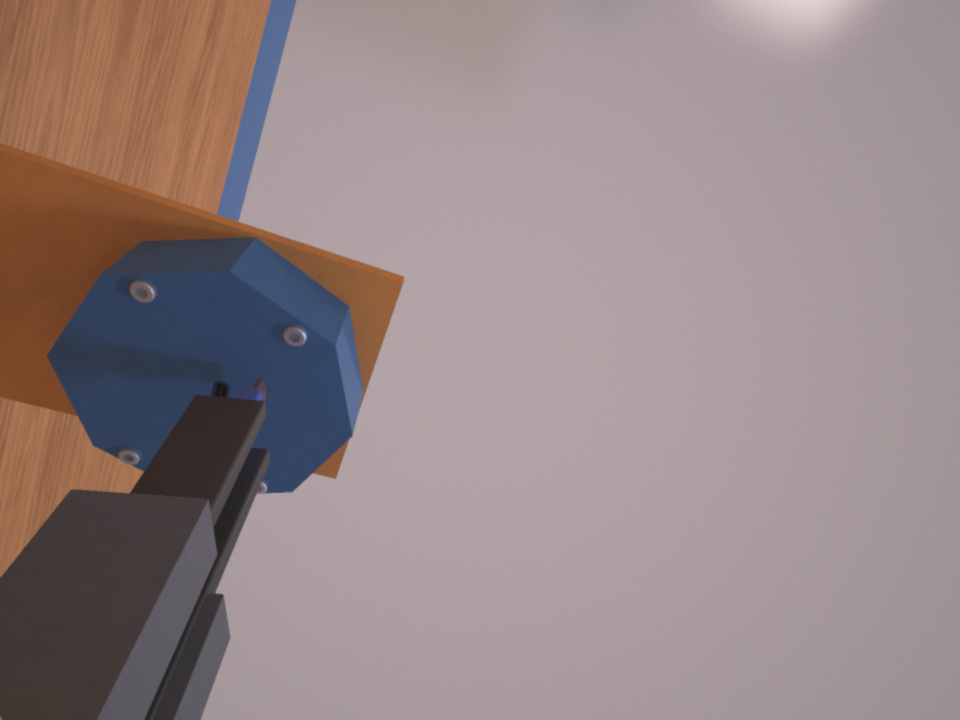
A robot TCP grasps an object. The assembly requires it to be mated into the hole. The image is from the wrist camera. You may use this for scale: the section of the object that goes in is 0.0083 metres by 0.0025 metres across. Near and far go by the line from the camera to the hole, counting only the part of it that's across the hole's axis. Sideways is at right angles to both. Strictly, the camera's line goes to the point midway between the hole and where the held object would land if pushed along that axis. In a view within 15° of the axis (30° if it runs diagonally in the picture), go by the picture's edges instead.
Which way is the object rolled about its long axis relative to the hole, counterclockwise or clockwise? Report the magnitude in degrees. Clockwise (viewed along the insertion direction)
counterclockwise, 13°

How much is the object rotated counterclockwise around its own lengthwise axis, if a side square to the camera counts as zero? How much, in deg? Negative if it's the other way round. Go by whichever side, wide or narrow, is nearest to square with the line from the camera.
24

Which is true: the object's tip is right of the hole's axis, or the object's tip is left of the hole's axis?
right

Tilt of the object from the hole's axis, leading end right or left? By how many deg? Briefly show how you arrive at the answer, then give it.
Leading end at (261, 389)
10 mm back along its center line: (251, 409)
If it were straight, that would be at (251, 409)
The difference has a component of 0.4 px left
At about 3.64 px/mm, that's 0.4 / 3.64 = 0.1 mm
Its back end leans asin(0.1 / 10) = 1° that way, so its leading end points right
Final answer: right, 1°

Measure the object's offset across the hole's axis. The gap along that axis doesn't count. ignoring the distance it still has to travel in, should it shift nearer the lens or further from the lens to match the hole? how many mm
further from the lens, 13.5 mm

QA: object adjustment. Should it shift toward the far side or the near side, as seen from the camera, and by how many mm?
Far side, 13.5 mm

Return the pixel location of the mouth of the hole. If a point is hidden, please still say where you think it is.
(220, 394)

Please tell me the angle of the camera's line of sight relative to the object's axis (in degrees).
40°

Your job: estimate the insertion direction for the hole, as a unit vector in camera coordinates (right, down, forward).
[-0.03, -0.54, 0.84]

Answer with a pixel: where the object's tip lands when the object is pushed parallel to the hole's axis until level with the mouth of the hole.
(266, 378)
